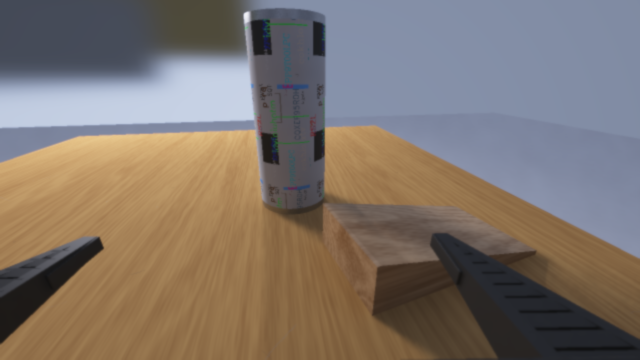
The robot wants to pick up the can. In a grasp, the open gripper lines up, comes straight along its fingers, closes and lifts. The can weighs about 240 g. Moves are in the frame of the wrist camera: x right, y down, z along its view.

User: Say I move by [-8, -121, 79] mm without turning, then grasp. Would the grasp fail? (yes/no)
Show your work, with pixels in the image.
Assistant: Open fingertips: [195, 23] and [365, 23]
Their height above the table: 129 mm
Way in: clear.
The fingers overlap it by 19 mm from their tips.
Width at the pads: 49 mm
Once gripped, the pads press on it about 20° from head-on.
Weight: about 240 g
Center of mass: [290, 120]
The pads can hold that.
Answer: no

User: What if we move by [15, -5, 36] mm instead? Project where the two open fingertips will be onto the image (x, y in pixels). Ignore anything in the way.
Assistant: [198, 213] and [429, 211]

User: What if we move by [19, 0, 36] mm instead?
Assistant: [208, 223] and [437, 221]

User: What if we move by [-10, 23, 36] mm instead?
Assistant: [145, 272] and [376, 269]

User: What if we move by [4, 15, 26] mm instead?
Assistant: [162, 262] and [414, 259]
